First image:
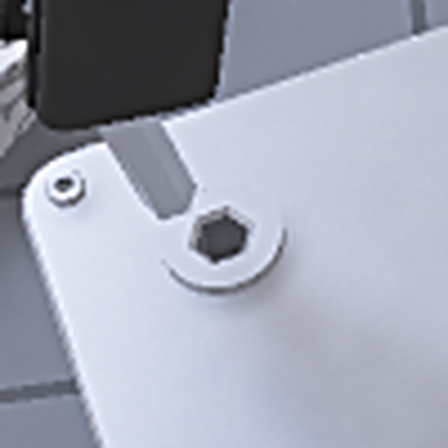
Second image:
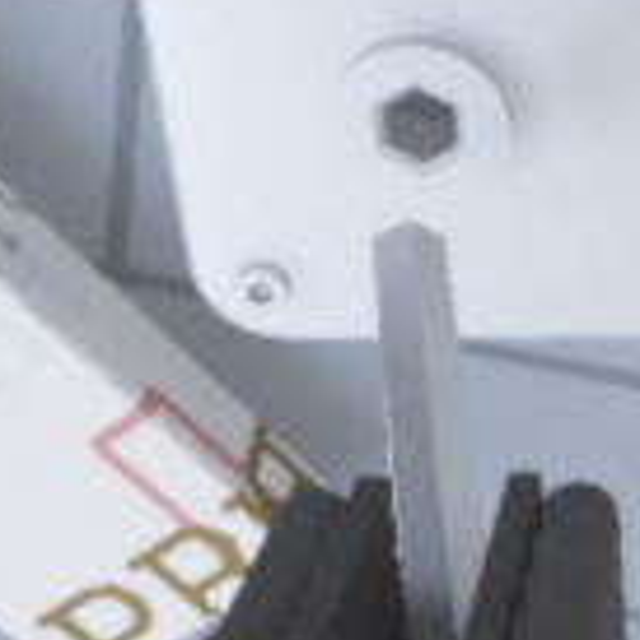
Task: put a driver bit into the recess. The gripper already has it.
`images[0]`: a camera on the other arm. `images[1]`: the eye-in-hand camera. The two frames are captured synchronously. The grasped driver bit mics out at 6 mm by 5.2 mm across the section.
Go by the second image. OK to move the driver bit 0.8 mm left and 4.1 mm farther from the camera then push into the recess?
Not yet. That move goes the wrong way. Tilt the driver bit's rear end 11° left and 4° closer to the camera, pivoting on its leading end. Twist it 6° counterclockwise, as seen from its rear end. Shift the driver bit 0.8 mm left and 4.1 mm closer to the camera. Then slide it straight in.
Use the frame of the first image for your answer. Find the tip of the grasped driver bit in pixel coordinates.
[170, 196]
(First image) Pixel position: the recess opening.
[221, 235]
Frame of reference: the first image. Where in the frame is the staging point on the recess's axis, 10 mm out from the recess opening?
[208, 184]
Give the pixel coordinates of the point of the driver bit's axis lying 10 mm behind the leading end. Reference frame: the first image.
[149, 159]
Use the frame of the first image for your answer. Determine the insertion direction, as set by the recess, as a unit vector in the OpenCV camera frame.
[0.02, 0.62, 0.78]
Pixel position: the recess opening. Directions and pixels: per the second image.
[420, 130]
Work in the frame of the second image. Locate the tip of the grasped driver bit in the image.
[407, 249]
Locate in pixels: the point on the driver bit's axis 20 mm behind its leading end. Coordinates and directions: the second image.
[429, 439]
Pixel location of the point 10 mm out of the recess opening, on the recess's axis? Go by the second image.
[405, 199]
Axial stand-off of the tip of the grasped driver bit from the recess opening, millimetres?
9.8 mm
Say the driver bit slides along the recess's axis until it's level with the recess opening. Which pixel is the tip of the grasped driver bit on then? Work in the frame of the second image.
[421, 180]
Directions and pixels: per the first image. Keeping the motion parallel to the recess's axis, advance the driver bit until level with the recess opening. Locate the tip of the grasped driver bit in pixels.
[184, 245]
